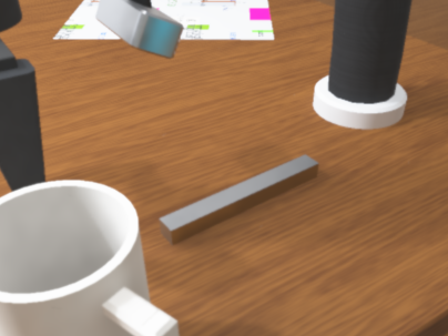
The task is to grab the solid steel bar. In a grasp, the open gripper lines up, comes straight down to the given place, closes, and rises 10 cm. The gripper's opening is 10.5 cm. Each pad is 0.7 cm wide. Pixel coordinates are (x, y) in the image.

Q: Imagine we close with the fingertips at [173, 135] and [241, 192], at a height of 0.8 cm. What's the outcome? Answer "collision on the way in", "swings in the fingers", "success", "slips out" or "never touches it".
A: collision on the way in
